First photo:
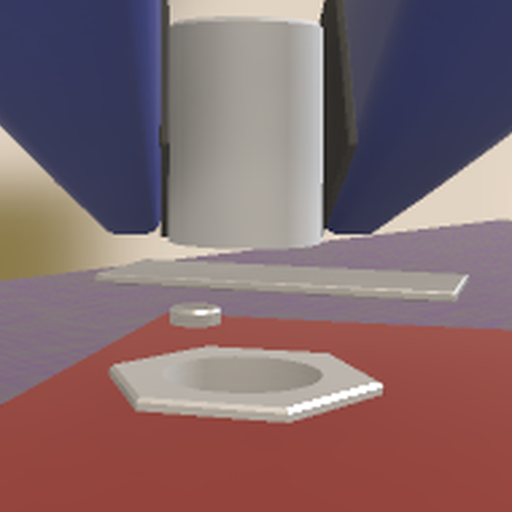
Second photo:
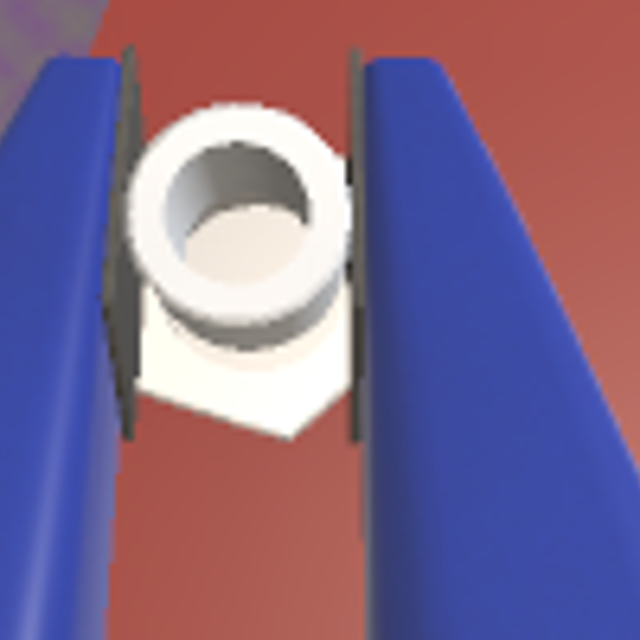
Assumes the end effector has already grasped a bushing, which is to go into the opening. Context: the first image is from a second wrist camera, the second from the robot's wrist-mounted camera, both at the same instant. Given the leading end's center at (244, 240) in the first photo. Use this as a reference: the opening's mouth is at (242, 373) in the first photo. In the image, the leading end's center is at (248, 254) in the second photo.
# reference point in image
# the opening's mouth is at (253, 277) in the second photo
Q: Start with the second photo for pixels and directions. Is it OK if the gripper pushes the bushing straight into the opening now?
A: Yes. It's lined up and straight, so push it straight in.
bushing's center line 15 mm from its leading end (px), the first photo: (245, 78)
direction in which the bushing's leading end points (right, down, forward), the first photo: [0.00, 0.99, 0.13]
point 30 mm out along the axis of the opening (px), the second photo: (236, 222)
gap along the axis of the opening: 12.6 mm
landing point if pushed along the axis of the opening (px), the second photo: (254, 275)
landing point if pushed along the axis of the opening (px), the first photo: (243, 372)
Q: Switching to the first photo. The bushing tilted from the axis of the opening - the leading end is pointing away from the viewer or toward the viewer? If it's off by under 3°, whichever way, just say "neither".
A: neither
